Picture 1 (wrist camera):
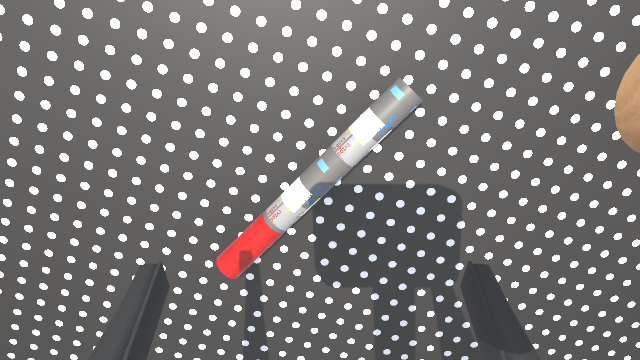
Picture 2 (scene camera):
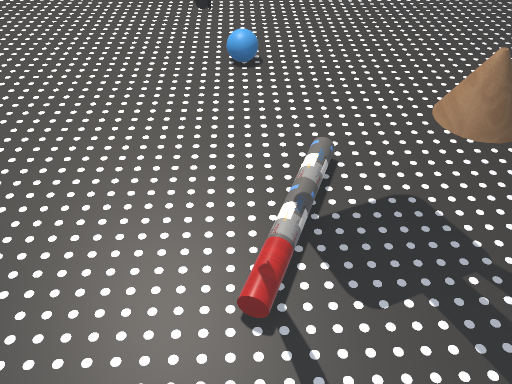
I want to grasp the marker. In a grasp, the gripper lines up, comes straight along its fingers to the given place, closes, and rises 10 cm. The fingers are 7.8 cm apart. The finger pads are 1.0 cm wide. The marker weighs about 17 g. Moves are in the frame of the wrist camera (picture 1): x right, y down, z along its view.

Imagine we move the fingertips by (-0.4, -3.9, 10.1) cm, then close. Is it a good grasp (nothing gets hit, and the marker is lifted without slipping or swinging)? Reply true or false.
false
